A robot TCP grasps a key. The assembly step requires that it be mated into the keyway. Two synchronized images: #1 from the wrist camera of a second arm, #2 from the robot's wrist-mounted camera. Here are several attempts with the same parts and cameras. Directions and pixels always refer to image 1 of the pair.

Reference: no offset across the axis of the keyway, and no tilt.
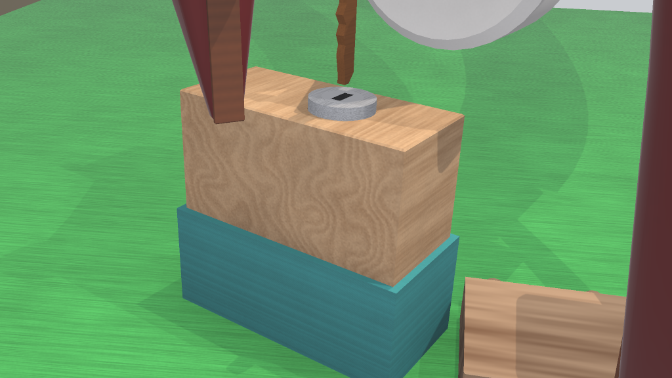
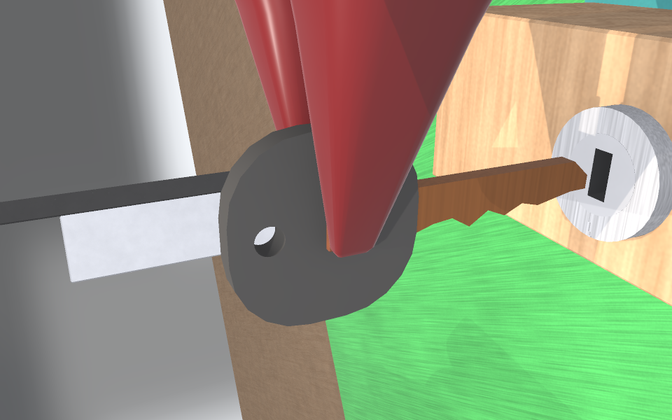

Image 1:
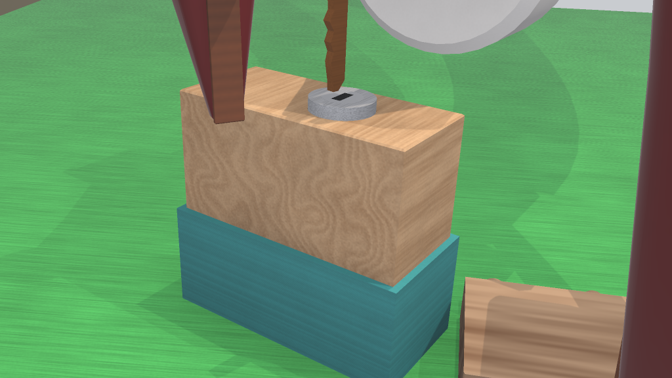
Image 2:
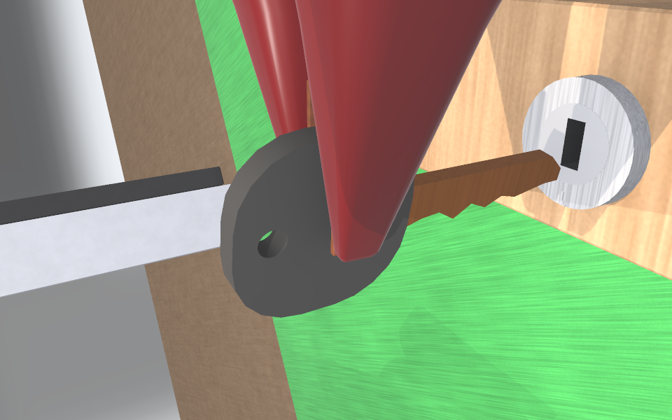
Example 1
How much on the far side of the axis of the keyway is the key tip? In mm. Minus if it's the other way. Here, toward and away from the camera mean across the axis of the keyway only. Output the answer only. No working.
-3.0
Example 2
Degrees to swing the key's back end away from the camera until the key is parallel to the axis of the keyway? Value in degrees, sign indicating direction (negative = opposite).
0
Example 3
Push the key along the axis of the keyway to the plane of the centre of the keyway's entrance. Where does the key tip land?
(332, 99)

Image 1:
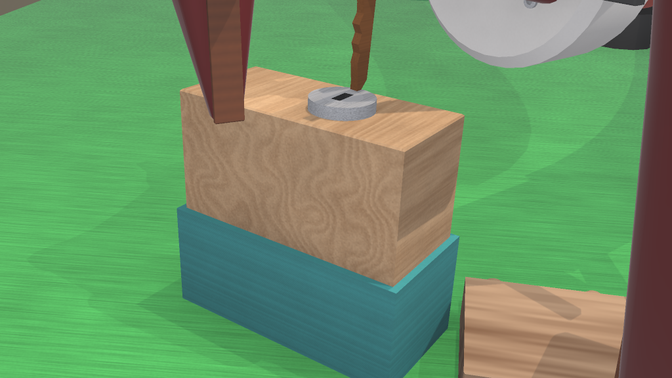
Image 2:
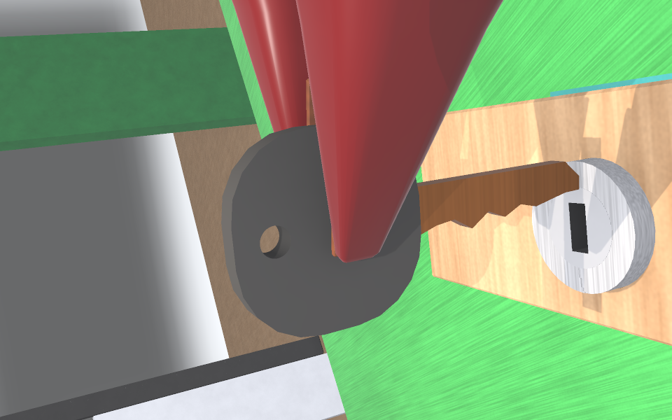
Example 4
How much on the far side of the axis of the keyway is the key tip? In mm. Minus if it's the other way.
6.4
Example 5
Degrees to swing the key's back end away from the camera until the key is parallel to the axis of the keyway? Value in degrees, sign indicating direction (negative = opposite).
2
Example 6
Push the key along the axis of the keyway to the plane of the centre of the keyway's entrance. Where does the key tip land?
(355, 91)

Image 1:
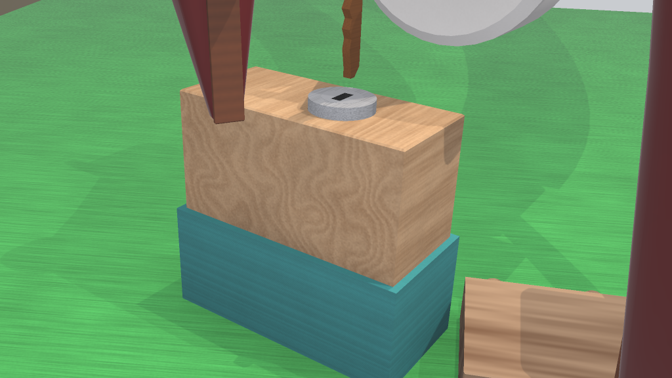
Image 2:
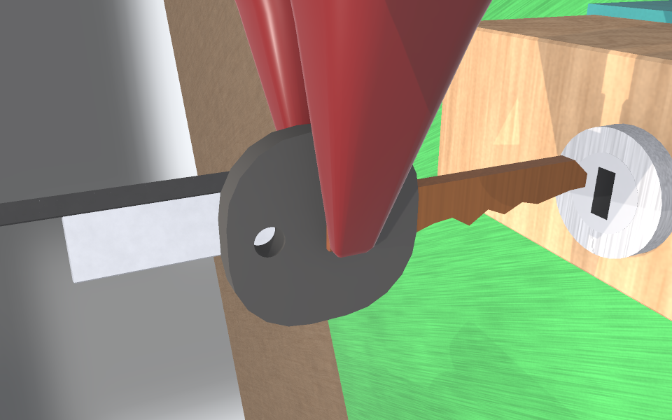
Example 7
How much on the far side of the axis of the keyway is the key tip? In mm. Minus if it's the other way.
3.0
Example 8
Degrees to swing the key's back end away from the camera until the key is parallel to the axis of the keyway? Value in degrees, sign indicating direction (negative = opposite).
0
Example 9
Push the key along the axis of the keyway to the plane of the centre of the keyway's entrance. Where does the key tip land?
(347, 94)

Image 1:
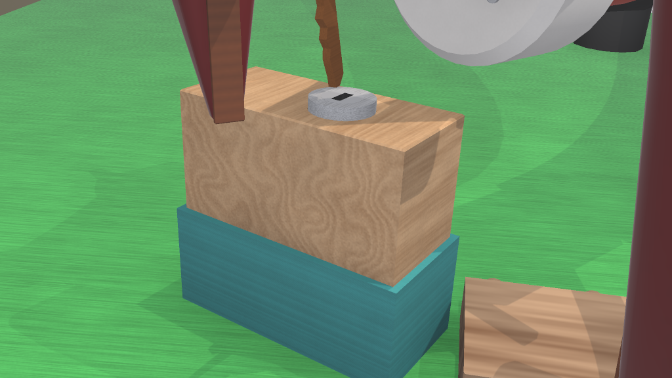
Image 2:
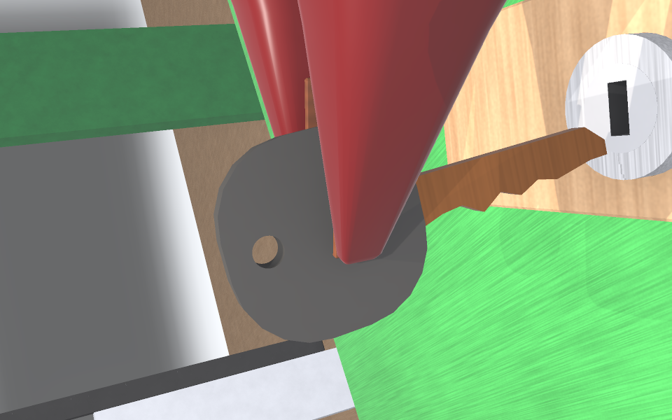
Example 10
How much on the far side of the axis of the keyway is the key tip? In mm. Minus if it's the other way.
-4.5
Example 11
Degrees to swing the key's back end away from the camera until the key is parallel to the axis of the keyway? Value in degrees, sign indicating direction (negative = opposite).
3
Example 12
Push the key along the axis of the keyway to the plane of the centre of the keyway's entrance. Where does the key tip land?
(333, 100)
